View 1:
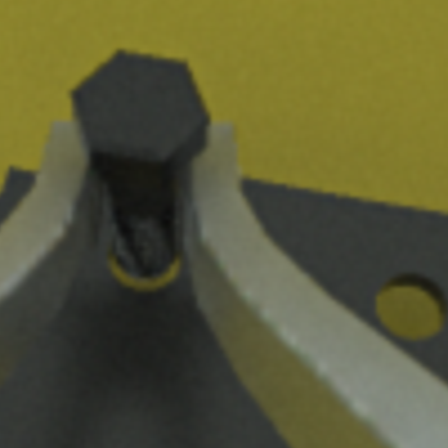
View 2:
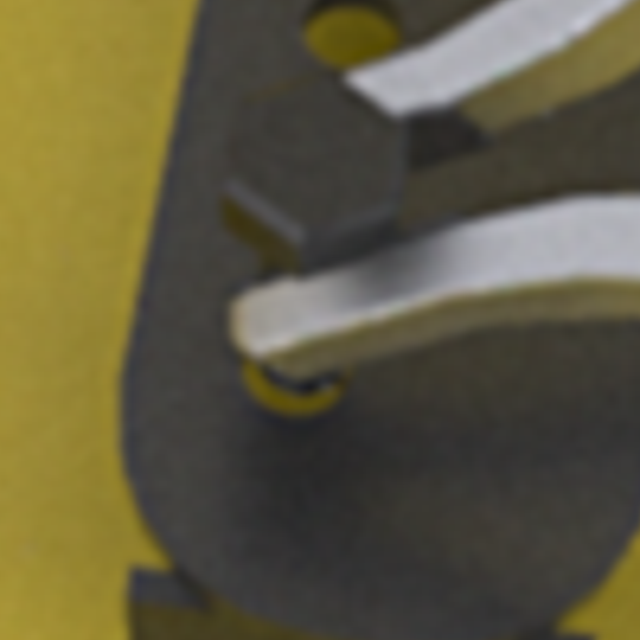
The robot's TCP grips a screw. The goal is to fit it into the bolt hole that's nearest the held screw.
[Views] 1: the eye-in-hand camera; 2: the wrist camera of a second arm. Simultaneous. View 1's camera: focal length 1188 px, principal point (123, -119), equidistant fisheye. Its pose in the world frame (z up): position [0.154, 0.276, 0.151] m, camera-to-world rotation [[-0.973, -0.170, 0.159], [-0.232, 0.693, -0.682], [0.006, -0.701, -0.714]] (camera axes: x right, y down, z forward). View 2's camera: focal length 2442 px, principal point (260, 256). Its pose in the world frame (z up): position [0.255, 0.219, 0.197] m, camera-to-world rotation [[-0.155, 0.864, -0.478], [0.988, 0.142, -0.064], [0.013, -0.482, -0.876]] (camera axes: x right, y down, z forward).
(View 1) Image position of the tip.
(145, 253)

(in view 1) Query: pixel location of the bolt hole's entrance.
(145, 256)

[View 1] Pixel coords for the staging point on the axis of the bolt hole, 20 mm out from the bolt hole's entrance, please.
(148, 176)

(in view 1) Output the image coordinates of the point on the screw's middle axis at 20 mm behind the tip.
(141, 171)

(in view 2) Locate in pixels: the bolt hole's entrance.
(296, 363)

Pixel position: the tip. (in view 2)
(302, 353)

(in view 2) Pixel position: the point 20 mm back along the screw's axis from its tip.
(310, 243)

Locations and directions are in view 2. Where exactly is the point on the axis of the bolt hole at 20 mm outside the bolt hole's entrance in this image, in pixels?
(303, 245)

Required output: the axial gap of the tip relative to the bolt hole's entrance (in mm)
1.8

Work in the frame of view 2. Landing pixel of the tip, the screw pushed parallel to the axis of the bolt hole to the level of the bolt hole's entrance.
(302, 363)

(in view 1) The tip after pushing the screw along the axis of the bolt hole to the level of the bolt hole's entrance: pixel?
(144, 259)

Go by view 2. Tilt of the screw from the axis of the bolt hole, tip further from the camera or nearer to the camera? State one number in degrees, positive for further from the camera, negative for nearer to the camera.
2.2

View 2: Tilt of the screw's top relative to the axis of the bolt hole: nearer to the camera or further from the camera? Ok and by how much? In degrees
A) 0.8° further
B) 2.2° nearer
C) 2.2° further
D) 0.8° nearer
B

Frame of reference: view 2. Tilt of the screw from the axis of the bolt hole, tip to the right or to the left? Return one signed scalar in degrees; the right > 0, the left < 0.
-0.2

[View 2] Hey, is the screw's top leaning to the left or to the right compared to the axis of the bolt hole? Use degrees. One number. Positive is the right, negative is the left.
0.2
